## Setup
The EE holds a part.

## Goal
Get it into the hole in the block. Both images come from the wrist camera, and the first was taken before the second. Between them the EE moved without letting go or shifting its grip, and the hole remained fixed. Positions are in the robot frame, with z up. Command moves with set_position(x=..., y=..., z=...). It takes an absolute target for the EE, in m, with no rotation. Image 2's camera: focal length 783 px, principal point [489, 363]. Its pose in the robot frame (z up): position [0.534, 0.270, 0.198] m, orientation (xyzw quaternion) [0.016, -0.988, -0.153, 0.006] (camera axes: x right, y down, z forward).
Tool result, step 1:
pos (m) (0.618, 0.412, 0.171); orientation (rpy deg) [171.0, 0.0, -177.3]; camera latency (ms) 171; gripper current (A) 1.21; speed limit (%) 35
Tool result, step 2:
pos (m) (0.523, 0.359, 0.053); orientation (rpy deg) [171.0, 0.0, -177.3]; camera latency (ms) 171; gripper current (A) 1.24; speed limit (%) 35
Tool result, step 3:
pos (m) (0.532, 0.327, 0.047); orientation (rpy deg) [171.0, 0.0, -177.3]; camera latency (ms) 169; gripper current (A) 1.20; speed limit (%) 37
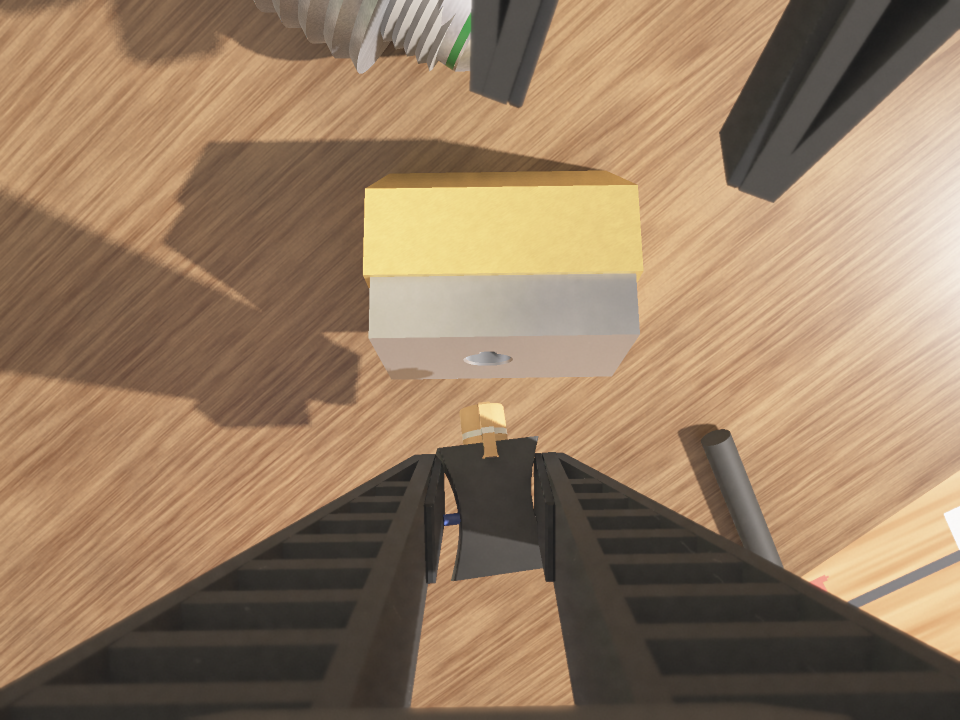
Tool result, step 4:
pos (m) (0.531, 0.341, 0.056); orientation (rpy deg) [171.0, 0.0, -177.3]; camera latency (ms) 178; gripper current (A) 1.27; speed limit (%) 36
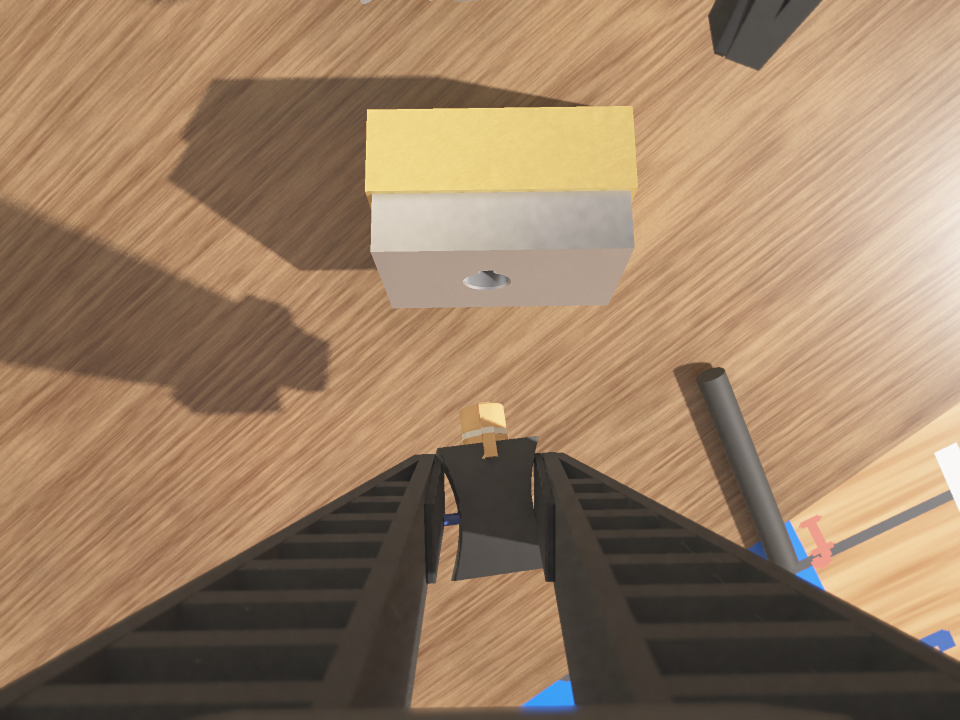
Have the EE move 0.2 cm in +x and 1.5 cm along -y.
set_position(x=0.533, y=0.326, z=0.056)
